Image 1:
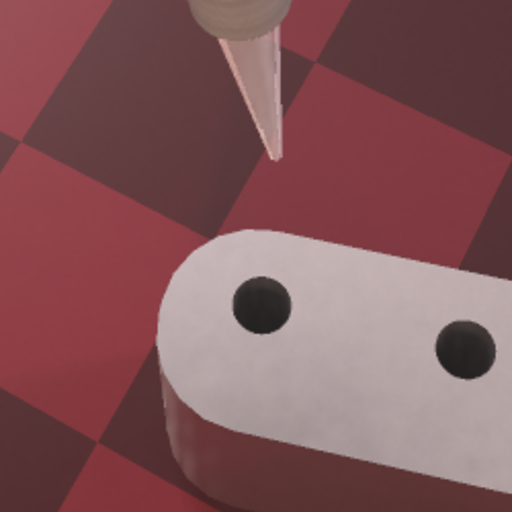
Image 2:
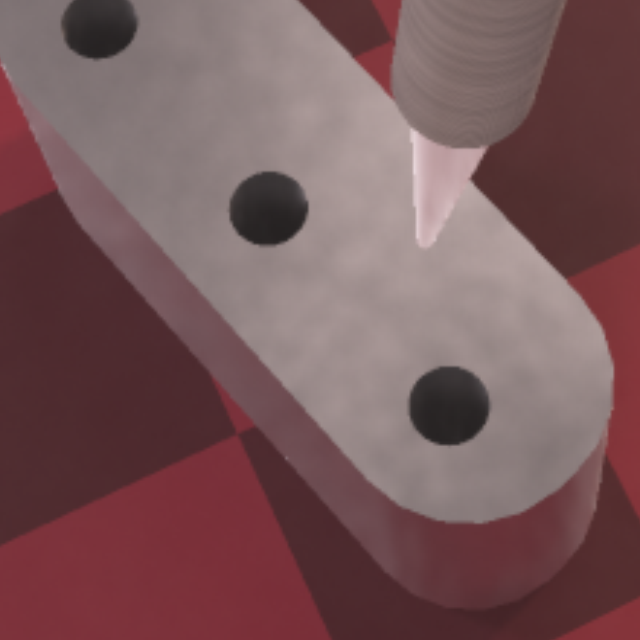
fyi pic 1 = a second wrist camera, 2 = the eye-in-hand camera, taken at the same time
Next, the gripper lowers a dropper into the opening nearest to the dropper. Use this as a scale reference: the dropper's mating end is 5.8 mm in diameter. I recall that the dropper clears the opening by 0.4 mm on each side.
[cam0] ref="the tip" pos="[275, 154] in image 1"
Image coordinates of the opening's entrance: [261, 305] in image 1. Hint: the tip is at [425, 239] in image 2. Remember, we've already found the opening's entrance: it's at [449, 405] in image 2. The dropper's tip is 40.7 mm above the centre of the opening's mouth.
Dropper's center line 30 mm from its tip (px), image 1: [242, 3]
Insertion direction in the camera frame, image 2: [-0.01, 0.41, 0.91]
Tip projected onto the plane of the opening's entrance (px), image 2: [438, 404]
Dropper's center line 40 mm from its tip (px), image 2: [477, 23]

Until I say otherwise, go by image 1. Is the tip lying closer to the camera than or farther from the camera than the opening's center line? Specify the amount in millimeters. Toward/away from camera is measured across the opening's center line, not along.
Farther, 0.5 mm
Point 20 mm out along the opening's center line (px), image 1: [264, 240]
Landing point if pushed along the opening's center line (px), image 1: [268, 301]
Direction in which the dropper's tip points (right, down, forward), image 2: [-0.11, 0.36, 0.93]
